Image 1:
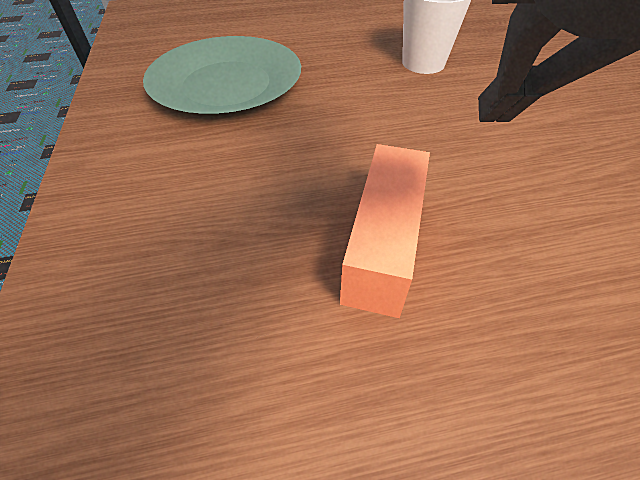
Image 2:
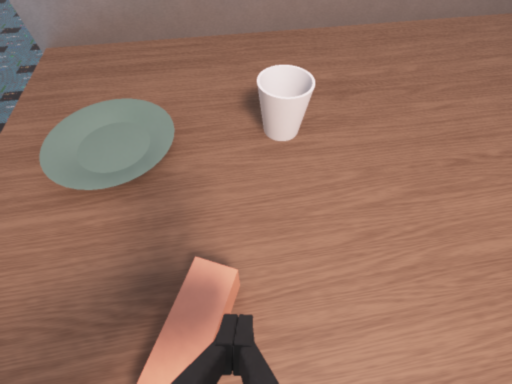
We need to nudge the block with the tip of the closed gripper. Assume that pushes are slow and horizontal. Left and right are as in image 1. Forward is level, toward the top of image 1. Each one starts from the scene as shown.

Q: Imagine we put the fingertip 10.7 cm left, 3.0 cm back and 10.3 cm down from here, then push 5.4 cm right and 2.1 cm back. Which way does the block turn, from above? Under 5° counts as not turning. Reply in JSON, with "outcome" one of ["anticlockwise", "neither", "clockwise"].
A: {"outcome": "anticlockwise"}

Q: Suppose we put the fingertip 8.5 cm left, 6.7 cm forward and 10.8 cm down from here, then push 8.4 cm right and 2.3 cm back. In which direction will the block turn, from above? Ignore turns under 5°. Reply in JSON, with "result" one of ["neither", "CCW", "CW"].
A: {"result": "CW"}

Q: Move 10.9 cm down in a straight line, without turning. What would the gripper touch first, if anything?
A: Nothing
